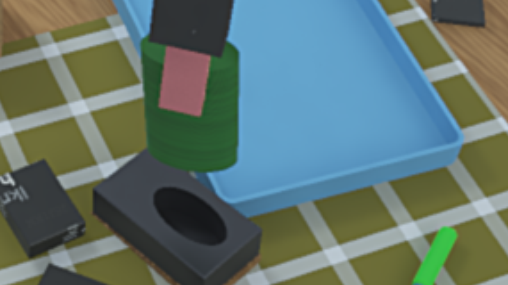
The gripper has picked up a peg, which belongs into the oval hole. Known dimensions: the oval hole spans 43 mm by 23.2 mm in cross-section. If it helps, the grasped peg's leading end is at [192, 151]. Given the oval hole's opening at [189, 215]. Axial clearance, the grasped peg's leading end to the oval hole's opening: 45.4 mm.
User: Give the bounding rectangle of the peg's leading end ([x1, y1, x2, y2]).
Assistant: [146, 131, 238, 172]

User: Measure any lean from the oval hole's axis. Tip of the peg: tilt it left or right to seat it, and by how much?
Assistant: Left by 4°

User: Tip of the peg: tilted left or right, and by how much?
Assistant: Right by 4°

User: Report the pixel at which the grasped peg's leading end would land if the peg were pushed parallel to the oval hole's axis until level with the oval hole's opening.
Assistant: [187, 213]

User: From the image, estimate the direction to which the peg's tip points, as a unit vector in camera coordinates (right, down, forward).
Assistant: [0.09, 0.66, 0.75]

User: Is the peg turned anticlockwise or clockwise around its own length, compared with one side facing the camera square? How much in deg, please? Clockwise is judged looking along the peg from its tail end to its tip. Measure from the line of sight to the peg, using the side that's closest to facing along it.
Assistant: 14° clockwise

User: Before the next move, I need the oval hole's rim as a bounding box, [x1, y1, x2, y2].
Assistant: [152, 186, 227, 245]

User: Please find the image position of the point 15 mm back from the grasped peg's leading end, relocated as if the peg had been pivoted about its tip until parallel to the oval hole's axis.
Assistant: [193, 129]

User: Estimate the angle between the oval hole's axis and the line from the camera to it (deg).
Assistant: 38

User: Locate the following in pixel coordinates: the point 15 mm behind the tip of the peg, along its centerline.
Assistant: [191, 131]

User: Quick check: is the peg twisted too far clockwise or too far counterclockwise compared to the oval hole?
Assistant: counterclockwise

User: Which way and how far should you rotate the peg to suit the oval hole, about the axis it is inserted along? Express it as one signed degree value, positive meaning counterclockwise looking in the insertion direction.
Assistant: -30°

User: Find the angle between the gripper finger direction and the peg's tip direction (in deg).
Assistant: 10
